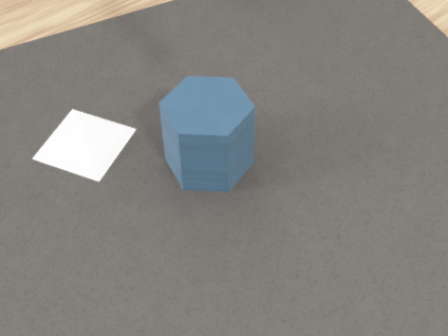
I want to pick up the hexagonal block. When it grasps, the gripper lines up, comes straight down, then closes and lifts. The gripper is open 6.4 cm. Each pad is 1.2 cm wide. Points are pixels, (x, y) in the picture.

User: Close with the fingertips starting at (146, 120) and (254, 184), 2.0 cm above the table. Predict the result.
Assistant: It's held firmly, and lifts cleanly.
